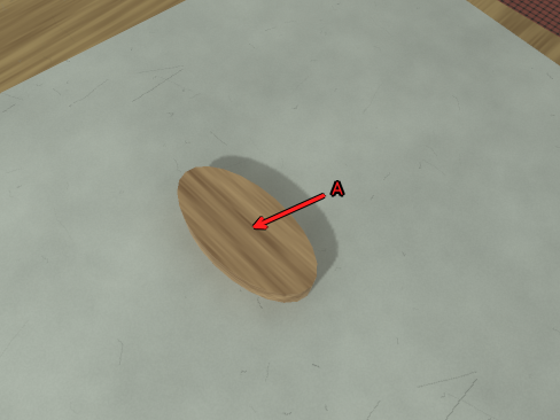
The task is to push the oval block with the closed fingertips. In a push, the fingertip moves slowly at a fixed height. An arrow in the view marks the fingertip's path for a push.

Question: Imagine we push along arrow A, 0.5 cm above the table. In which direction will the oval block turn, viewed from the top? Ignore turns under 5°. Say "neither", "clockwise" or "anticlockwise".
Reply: neither

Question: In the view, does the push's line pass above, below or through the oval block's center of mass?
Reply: Through it

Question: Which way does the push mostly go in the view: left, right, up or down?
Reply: left

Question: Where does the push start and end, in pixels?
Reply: From (323, 195) to (255, 226)
